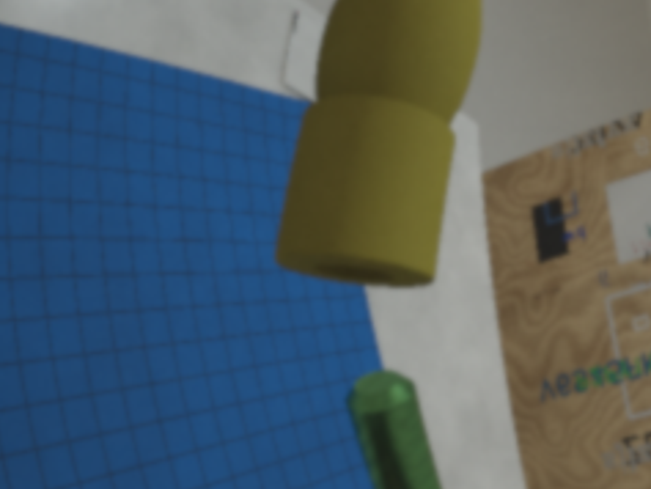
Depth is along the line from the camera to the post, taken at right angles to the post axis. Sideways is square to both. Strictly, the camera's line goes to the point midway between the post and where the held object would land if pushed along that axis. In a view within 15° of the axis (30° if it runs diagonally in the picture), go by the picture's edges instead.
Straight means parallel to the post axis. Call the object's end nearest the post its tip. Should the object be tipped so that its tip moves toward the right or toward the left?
Its tip should move toward the right.

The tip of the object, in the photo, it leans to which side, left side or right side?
left

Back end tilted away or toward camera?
away

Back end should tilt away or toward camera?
toward
